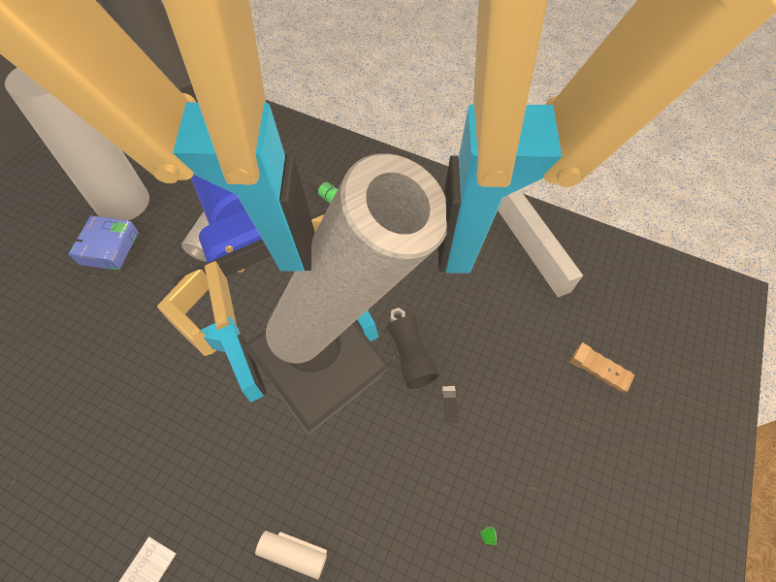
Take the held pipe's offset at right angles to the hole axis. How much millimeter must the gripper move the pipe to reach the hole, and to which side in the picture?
7.4 mm to the right
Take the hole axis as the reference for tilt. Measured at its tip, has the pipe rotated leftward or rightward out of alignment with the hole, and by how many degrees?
Leftward, 12.2°
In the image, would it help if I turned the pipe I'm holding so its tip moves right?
Yes
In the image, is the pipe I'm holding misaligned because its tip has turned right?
No
